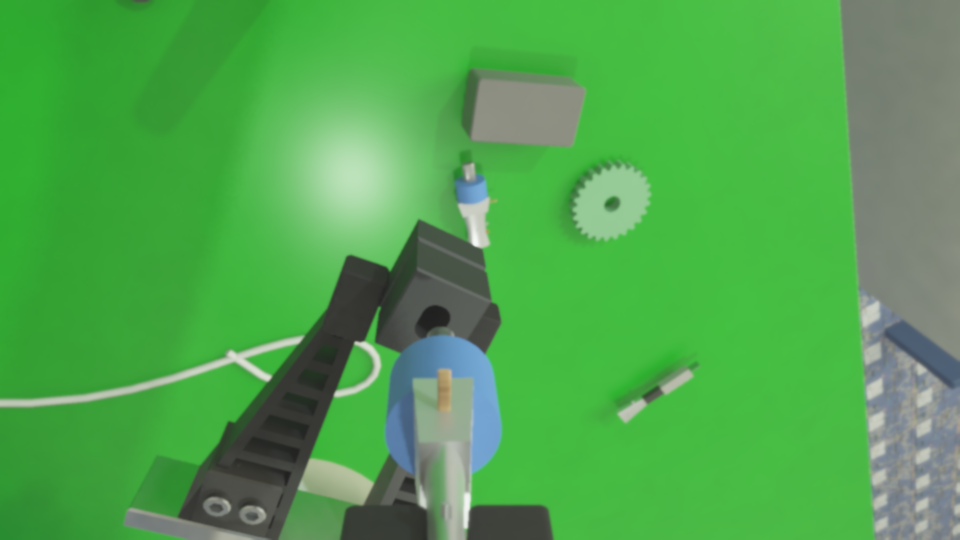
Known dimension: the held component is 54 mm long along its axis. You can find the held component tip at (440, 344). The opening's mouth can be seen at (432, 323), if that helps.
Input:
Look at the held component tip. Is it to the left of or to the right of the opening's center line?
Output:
Right

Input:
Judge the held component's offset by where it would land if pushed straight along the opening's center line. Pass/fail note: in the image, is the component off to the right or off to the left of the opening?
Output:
Off to the right

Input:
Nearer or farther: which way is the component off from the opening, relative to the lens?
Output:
Nearer

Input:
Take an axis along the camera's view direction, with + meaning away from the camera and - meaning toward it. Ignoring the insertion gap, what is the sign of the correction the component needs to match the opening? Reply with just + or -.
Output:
+

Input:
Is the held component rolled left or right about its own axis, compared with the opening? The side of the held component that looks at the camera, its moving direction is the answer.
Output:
Left

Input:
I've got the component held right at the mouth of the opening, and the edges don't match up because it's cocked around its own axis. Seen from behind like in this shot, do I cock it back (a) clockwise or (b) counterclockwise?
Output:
a

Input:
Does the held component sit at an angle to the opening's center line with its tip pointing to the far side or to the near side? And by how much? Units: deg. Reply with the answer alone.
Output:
0°

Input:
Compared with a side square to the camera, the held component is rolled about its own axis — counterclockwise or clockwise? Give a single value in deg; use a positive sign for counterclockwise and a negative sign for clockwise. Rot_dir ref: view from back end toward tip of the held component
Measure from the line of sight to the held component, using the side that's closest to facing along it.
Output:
-1
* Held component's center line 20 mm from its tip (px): (443, 426)
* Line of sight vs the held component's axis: 34°
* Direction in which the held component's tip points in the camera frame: [-0.06, -0.46, 0.89]
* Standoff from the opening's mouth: 10.1 mm
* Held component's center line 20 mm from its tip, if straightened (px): (443, 426)
